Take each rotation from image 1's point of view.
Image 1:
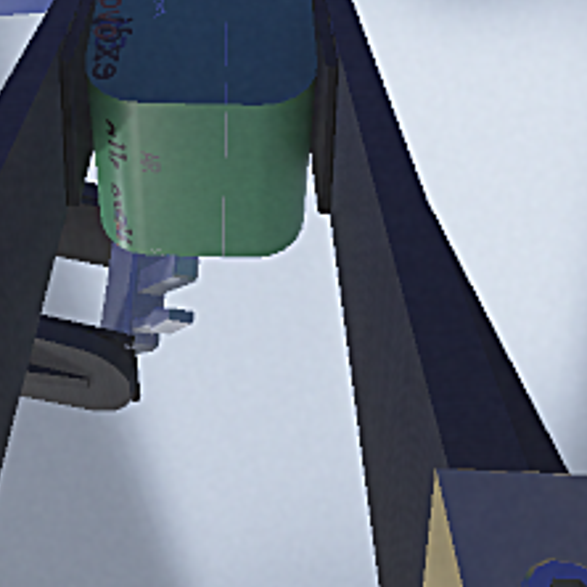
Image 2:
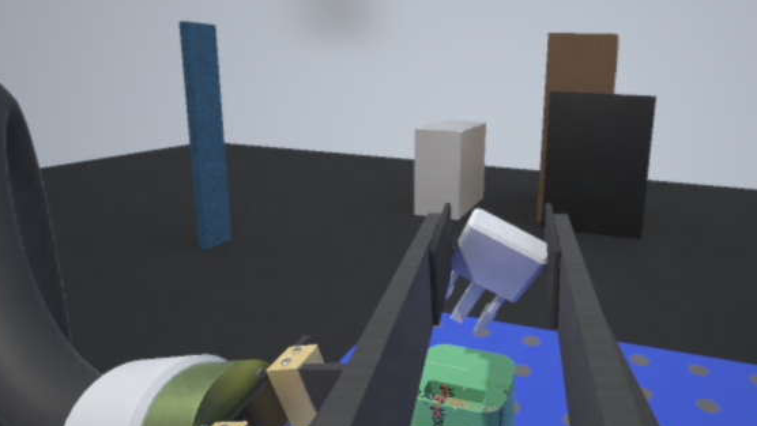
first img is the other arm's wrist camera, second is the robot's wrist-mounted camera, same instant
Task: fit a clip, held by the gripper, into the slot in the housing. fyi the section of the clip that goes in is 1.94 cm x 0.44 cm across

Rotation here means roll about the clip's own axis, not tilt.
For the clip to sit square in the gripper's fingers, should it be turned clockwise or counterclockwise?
clockwise
